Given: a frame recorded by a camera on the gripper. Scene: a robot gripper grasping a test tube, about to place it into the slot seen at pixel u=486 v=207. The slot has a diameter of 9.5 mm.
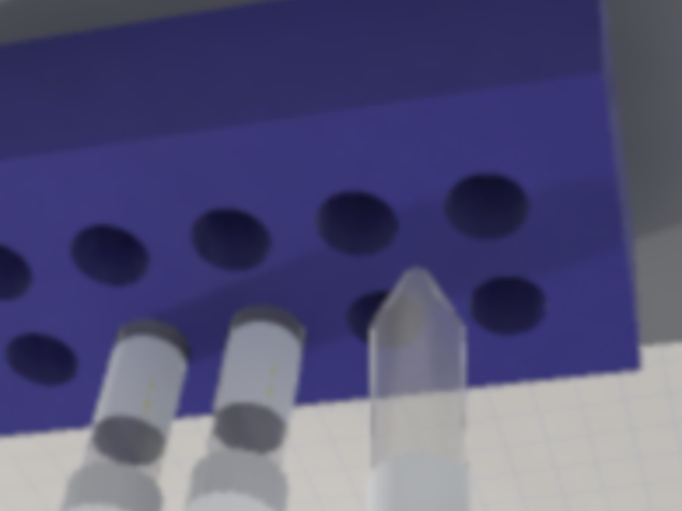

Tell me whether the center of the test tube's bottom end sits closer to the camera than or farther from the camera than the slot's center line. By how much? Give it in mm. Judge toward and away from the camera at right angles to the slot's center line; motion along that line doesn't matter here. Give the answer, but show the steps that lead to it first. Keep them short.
Tip at (416, 276), slot at (486, 207)
Gap along the axis ≈ 20.0 mm
Pushed straight in, it lands at (427, 152)
Its miss has a component of 51.2 px closer to the camera
Scale that way ≈ 7.41 px/mm
Offset = 51.2 / 7.41 = 6.9 mm
Final answer: 6.9 mm closer

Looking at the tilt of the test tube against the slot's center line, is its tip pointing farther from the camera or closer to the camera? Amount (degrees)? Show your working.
Tip at (416, 276)
20 mm back along its center line: (418, 429)
If it were straight, that would be at (403, 424)
The difference has a component of 4.6 px farther from the camera
At about 7.59 px/mm, that's 4.6 / 7.59 = 0.6 mm
Its back end leans asin(0.6 / 20) = 2° that way, so its tip points closer to the camera
Final answer: 2° closer

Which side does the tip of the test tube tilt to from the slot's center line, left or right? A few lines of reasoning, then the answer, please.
Tip at (416, 276)
20 mm back along its center line: (418, 429)
If it were straight, that would be at (403, 424)
The difference has a component of 14.9 px right
At about 11.15 px/mm, that's 14.9 / 11.15 = 1.3 mm
Its back end leans asin(1.3 / 20) = 4° that way, so its tip points left
Final answer: Left

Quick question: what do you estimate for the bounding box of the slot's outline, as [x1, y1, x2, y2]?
[444, 172, 529, 240]

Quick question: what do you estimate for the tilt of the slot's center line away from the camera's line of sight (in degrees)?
38

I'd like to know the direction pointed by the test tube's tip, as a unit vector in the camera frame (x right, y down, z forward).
[0.00, -0.77, 0.63]

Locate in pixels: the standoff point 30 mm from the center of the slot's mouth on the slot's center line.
(478, 401)

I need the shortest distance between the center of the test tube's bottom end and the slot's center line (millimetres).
9.7
